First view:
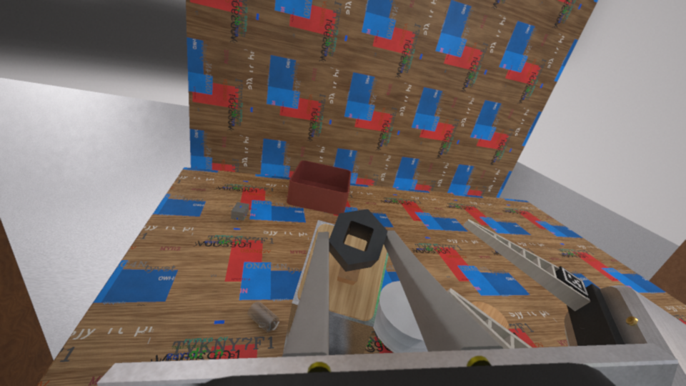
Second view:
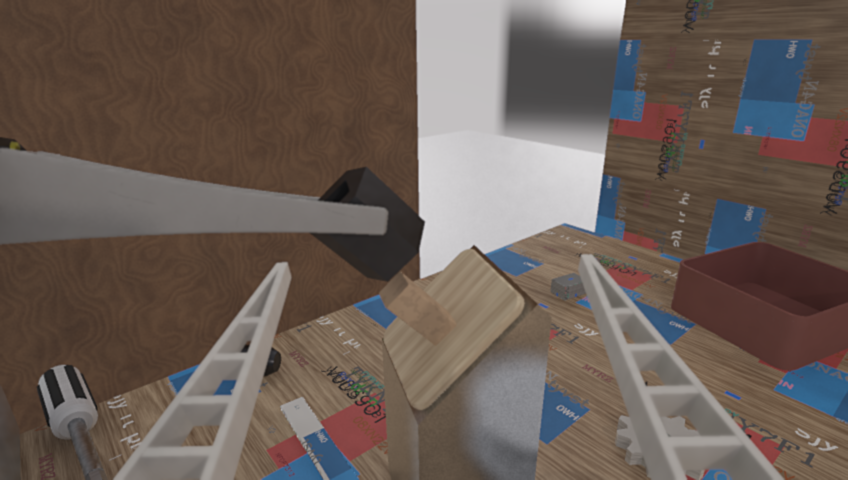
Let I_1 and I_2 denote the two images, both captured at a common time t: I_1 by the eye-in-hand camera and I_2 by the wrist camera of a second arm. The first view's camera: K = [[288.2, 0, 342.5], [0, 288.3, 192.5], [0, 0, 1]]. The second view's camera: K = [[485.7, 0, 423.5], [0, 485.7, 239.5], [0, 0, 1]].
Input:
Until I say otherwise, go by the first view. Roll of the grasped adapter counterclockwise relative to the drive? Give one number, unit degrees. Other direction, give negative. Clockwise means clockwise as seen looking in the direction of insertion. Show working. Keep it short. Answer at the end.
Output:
Across its leading end, its midline runs from (333, 239) to (374, 255)
Matched to the drive, that would run from (333, 241) to (375, 253)
So it's rolled about 5° clockwise
Final answer: -5

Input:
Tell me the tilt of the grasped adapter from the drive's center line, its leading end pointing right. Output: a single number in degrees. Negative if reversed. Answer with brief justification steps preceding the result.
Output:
Leading end at (354, 247)
30 mm back along its center line: (358, 236)
If it were straight, that would be at (358, 236)
The difference has a component of 0.1 px right
At about 1.9 px/mm, that's 0.1 / 1.9 = 0.1 mm
Its tail end leans asin(0.1 / 30) = 0° that way
Final answer: 0

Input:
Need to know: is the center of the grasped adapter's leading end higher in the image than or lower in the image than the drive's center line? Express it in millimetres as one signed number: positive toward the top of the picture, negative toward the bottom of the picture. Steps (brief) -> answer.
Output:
Leading end at (354, 247), drive at (349, 269)
Gap along the axis ≈ 10.1 mm
Pushed straight on, it lands at (353, 250)
Its miss has a component of 19.0 px toward the top of the picture
Scale that way ≈ 1.57 px/mm
Offset = 19.0 / 1.57 = 12.1 mm
Final answer: 12.1

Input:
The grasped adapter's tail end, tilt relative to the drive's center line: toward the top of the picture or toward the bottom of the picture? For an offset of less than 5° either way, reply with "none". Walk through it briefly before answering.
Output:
Leading end at (354, 247)
30 mm back along its center line: (358, 236)
If it were straight, that would be at (358, 236)
The difference has a component of 0.2 px toward the bottom of the picture
At about 1.87 px/mm, that's 0.2 / 1.87 = 0.1 mm
Its tail end leans asin(0.1 / 30) = 0° that way
Final answer: none

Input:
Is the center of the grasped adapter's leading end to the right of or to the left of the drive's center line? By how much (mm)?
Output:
Right, 2.2 mm

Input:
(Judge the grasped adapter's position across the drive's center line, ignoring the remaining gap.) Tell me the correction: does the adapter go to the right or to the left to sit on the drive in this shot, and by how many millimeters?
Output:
To the left, 2.2 millimeters
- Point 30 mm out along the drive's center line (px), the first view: (353, 262)
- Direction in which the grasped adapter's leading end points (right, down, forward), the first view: [-0.04, 0.37, 0.93]
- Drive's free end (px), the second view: (393, 289)
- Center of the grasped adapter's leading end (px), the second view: (396, 250)
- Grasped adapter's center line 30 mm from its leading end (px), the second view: (338, 201)
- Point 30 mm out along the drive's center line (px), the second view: (336, 243)
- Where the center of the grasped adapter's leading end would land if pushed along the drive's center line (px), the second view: (414, 265)

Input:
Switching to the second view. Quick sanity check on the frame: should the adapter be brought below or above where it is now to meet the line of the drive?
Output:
Below

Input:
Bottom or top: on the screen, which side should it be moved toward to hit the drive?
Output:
bottom
